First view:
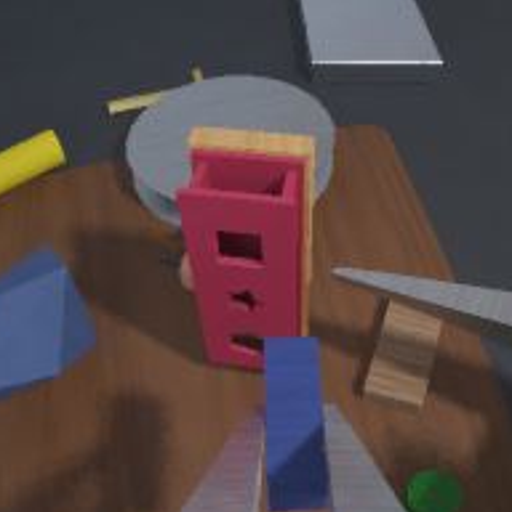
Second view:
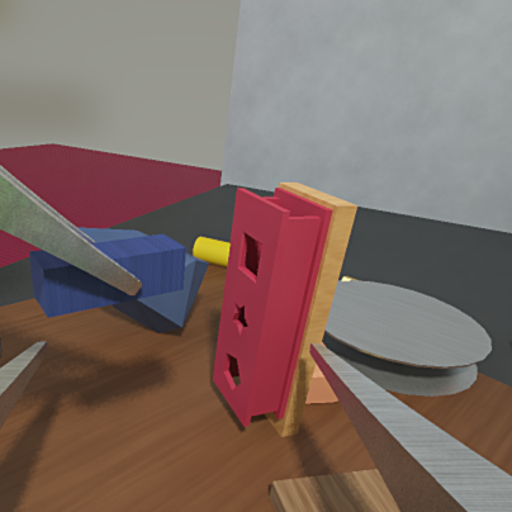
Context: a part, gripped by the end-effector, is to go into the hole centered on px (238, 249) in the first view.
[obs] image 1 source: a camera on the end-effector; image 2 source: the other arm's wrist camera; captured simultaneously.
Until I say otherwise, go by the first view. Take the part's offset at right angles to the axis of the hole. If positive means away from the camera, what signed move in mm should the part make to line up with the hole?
+14.1 mm
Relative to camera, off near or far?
Near
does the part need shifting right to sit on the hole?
no
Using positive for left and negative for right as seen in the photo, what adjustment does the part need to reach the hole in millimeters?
+21.7 mm
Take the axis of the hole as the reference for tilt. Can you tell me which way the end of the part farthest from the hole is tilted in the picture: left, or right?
Right
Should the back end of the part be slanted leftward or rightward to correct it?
It should be slanted leftward.
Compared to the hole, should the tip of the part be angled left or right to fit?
Right.
